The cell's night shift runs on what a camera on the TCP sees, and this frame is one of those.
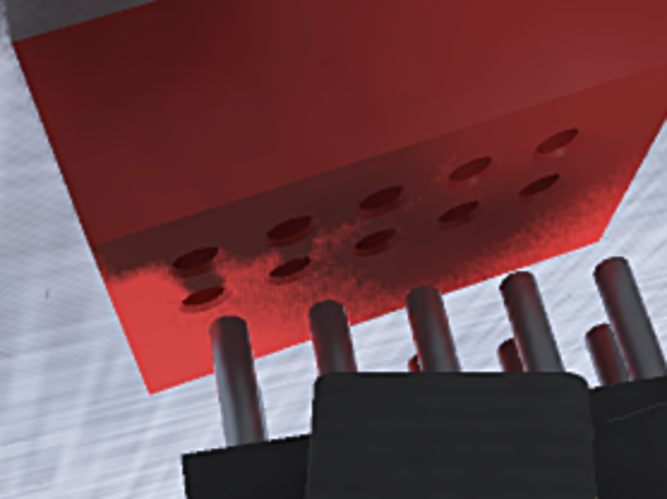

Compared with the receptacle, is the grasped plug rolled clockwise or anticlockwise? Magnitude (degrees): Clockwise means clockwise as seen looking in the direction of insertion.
0°
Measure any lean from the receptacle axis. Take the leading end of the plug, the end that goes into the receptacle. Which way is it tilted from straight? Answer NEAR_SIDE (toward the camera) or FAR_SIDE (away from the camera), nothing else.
FAR_SIDE
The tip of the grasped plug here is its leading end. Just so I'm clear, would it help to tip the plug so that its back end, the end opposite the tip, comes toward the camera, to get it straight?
No
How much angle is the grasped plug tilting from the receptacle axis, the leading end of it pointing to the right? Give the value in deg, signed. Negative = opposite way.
6
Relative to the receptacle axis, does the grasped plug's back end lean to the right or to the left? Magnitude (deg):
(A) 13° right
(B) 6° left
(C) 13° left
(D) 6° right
B
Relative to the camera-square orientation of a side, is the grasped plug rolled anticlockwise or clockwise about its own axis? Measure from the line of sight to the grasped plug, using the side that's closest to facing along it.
Clockwise
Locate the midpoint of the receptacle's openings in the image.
x=379, y=223
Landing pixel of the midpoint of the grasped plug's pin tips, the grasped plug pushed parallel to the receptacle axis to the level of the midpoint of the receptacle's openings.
x=379, y=223
